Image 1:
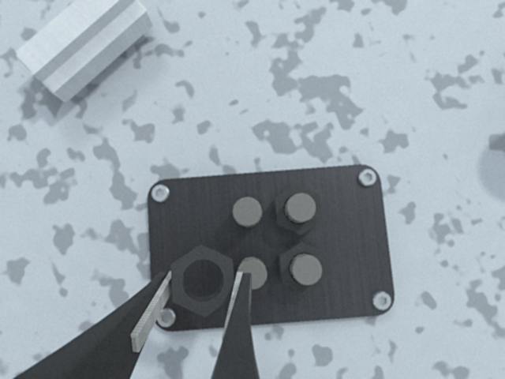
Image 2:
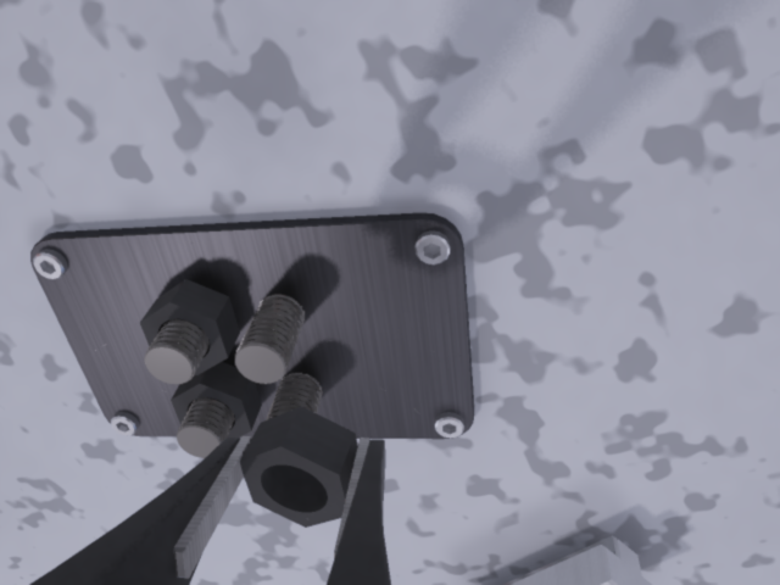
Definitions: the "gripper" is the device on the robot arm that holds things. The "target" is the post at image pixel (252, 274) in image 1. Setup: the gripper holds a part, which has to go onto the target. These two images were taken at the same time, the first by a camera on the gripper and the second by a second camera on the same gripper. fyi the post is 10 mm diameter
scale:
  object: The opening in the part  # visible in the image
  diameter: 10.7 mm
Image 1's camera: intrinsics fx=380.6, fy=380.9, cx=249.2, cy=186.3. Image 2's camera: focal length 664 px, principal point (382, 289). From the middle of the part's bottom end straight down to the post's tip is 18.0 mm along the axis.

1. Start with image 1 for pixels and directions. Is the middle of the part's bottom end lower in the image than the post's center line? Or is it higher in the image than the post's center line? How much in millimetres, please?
Higher, 1 mm
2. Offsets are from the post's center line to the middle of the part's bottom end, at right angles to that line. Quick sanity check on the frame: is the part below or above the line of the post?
Above
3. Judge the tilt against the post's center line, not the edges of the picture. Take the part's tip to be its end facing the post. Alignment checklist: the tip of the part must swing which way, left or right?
right
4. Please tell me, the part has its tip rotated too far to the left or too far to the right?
Too far to the left.
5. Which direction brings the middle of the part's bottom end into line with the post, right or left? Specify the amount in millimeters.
Right, 14 mm
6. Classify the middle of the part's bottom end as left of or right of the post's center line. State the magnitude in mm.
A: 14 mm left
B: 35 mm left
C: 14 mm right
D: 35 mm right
A
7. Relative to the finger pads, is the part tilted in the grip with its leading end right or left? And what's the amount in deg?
Left, 11 deg
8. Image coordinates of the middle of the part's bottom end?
(203, 277)
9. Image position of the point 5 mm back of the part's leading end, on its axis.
(203, 279)
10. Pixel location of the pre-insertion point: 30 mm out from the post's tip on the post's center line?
(252, 286)
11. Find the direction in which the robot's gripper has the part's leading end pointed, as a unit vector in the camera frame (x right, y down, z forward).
[-0.12, 0.14, 0.98]
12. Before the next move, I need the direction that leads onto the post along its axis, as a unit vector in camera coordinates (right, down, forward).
[0.00, 0.13, 0.99]
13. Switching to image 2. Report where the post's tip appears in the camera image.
(259, 365)
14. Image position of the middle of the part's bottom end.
(312, 446)
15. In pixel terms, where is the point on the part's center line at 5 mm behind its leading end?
(302, 471)
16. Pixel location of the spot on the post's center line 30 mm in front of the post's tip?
(202, 497)
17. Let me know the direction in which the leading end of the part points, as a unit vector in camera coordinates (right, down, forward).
[0.25, -0.56, 0.79]
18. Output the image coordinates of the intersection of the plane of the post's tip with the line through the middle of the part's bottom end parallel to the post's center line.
(333, 372)
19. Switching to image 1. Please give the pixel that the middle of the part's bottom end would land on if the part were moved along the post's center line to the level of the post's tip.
(209, 271)
